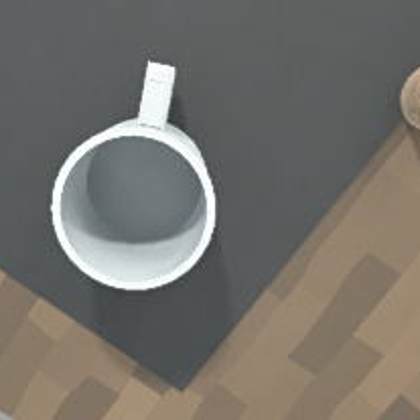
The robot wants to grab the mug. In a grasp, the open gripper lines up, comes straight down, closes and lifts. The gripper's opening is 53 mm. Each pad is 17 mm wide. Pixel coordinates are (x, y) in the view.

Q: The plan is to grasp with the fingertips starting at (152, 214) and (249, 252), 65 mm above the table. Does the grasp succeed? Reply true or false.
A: true
